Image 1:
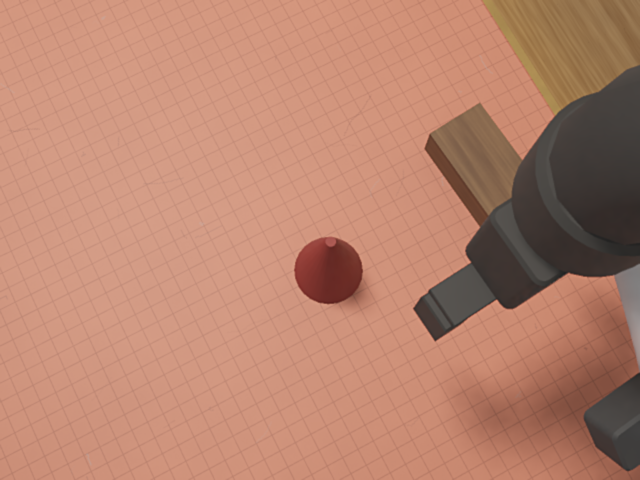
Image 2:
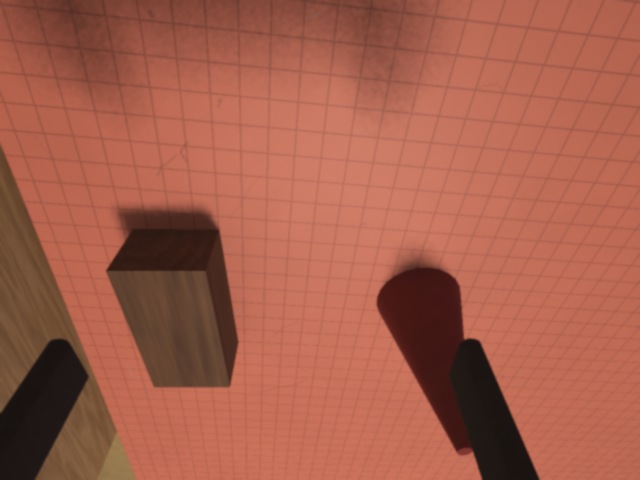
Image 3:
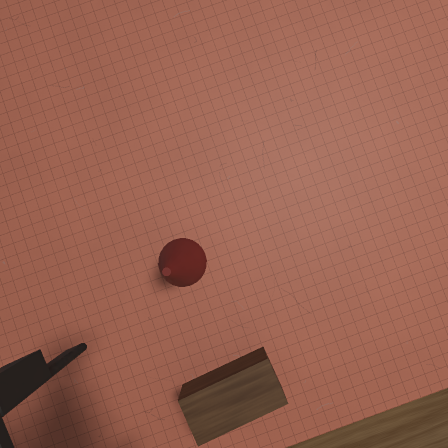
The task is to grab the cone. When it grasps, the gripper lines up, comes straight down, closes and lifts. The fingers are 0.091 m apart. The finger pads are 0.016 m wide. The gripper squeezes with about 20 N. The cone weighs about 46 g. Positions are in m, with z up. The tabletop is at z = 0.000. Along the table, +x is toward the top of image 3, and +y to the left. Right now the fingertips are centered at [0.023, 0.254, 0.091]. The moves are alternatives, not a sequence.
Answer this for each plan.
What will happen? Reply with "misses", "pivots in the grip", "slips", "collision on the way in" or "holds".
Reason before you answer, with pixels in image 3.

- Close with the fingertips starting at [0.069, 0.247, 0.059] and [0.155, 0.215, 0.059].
Open fingertips: [132, 330] and [175, 216]
Their height above the table: 0.059 m
Way in: clear.
The fingers overlap it by 0.021 m from their tips.
They meet a corner or a slope.
That's too steep for friction to hold.
Answer: slips

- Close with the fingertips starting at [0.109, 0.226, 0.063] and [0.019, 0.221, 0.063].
Open fingertips: [159, 277] and [165, 402]
Their height above the table: 0.063 m
Way in: a finger hits the cone at [164, 275].
Answer: collision on the way in

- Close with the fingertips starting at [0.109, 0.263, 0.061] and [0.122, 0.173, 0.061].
Open fingertips: [111, 277] and [231, 259]
Their height above the table: 0.061 m
Way in: clear.
The fingers overlap it by 0.020 m from their tips.
Width at the pads: 0.014 m
Once gripped, the pads press on it about 15° from head-on.
Weight: about 46 g
Center of mass: [178, 264], 0.000 m horizontally from the middle of where it's gripped
The pads can hold that.
Answer: holds

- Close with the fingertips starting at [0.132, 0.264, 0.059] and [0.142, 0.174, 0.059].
Open fingertips: [110, 246] and [229, 232]
Their height above the table: 0.059 m
Way in: clear.
Between the pads: nothing. They close 0.005 m to the side of it.
Answer: misses

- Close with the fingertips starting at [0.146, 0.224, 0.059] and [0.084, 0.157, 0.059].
Open fingertips: [163, 227] and [252, 310]
Their height above the table: 0.059 m
Way in: clear.
Between the pads: nothing. They close 0.002 m to the side of it.
Answer: misses
